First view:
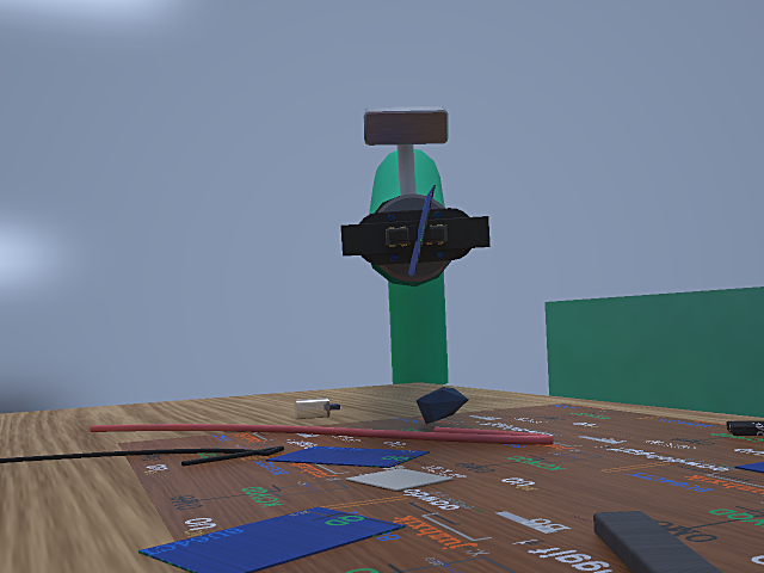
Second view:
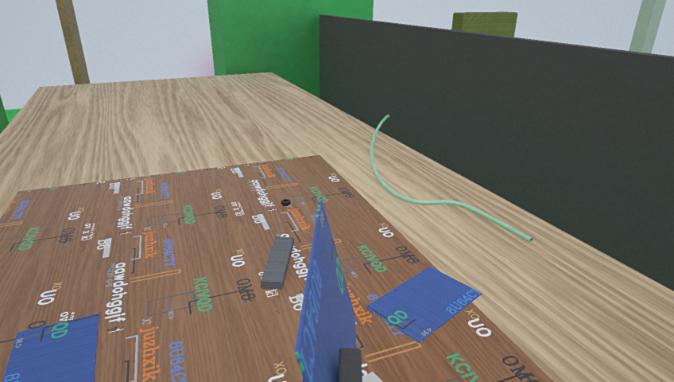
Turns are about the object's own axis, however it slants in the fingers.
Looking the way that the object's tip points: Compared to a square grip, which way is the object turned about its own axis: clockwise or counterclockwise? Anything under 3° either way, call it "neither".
Counterclockwise
